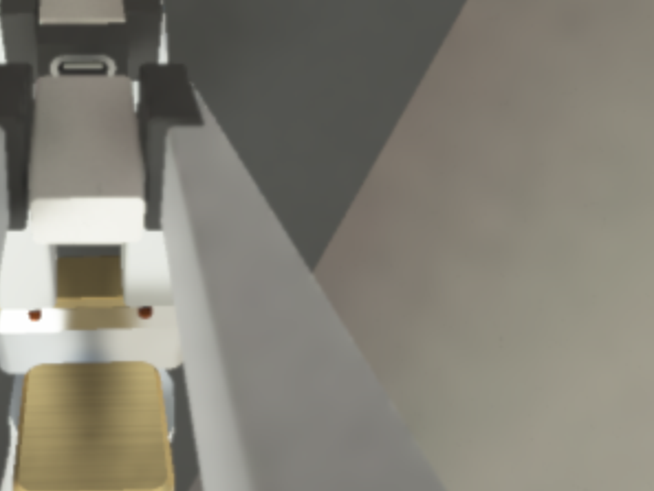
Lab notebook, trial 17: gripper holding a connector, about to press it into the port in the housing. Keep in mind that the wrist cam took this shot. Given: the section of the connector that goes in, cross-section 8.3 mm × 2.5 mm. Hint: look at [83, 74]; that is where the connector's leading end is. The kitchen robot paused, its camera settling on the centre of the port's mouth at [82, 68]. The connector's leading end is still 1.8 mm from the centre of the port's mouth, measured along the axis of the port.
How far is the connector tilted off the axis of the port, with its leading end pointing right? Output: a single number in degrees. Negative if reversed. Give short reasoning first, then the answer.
Leading end at [83, 74]
30 mm back along its center line: [86, 190]
If it were straight, that would be at [86, 190]
The difference has a component of 0.1 px left
At about 7.58 px/mm, that's 0.1 / 7.58 = 0.0 mm
Its back end leans asin(0.0 / 30) = 0° that way
=> 0
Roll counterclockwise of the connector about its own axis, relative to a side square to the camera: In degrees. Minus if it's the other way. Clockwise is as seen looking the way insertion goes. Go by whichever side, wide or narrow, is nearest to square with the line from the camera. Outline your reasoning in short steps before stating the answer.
Across its leading end, its midline runs from [58, 74] to [107, 74]
Square to the camera, that would run from [59, 74] to [107, 73]
So it's rolled about 2° clockwise
=> -2
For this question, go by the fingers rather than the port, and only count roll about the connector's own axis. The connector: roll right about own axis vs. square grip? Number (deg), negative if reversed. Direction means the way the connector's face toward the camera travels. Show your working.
Across its leading end, its midline runs from [58, 74] to [107, 74]
Square in the fingers, that would run from [58, 74] to [107, 74]
So it's rolled about 0°
=> 0
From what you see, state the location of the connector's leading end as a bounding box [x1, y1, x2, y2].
[58, 67, 107, 80]
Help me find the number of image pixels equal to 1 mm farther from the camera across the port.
5.0
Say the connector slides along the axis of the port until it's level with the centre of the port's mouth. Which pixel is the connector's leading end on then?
[82, 68]
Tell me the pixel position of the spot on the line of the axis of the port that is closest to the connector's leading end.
[83, 74]
